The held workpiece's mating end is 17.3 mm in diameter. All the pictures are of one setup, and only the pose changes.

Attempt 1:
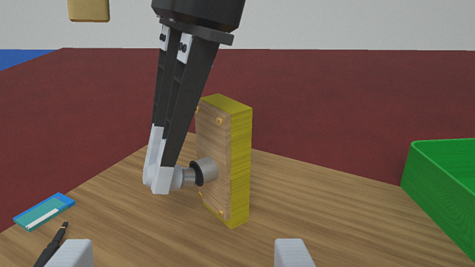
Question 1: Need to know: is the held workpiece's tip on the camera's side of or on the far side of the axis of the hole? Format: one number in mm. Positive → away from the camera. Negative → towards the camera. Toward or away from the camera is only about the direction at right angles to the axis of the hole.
+2.0

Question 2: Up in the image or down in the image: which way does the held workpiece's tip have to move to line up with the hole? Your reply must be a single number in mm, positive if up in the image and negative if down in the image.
+3.0
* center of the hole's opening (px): (196, 173)
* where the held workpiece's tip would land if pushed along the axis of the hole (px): (196, 177)

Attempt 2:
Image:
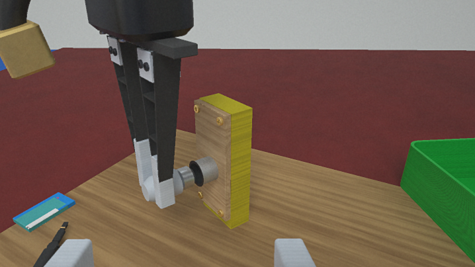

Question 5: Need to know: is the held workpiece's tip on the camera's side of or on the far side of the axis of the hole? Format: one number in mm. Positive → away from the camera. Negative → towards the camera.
0.0

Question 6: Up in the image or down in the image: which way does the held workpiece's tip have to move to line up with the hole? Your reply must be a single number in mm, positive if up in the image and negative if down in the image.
0.0
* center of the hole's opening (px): (196, 173)
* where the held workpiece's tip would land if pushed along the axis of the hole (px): (196, 173)

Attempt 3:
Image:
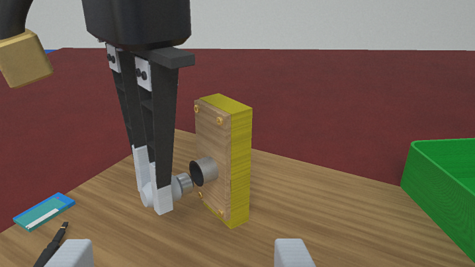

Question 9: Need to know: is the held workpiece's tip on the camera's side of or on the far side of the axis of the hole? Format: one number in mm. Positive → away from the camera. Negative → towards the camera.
+2.9

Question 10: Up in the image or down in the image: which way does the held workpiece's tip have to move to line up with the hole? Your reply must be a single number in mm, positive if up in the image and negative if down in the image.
+4.4
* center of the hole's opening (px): (196, 173)
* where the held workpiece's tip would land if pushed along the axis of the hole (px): (196, 179)

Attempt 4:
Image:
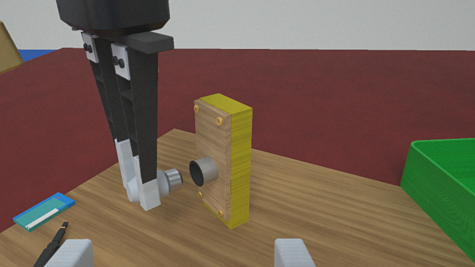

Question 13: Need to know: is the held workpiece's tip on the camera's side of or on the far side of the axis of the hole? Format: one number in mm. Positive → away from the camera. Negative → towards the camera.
-4.7

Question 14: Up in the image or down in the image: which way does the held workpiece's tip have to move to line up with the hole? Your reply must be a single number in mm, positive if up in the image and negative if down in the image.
-1.0
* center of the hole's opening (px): (196, 173)
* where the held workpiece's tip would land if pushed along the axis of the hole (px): (198, 171)

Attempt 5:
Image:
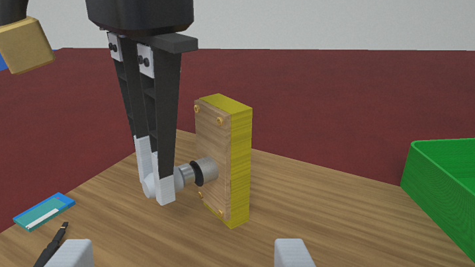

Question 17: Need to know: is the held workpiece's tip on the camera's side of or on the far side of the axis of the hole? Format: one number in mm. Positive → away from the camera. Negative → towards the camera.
-1.2

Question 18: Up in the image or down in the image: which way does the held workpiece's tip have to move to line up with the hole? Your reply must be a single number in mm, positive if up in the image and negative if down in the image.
-2.0
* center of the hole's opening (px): (196, 173)
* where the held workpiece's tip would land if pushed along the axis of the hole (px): (195, 171)

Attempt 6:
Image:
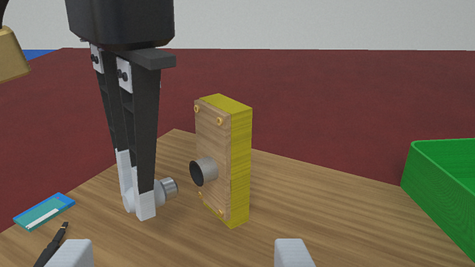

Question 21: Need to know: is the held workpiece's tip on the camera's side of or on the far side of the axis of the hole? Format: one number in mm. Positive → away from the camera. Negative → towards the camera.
+2.6

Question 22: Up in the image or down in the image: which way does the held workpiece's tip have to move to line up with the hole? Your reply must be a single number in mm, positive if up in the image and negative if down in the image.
+3.5
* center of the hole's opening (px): (196, 173)
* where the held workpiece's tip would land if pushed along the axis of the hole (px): (196, 178)

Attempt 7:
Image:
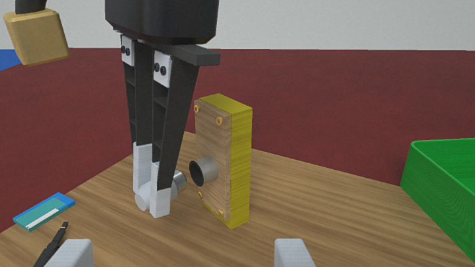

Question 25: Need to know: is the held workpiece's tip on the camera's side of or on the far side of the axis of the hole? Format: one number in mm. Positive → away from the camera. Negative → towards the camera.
+0.1
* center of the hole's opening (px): (196, 173)
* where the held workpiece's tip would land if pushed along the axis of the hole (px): (196, 173)

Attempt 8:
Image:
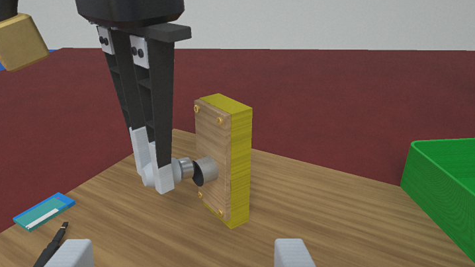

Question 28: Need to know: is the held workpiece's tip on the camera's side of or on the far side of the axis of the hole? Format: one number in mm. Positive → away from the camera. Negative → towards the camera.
+1.2

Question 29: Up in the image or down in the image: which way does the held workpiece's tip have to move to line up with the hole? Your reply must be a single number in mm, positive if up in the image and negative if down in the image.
-6.3
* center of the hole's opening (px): (196, 173)
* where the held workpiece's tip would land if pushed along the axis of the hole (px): (192, 166)
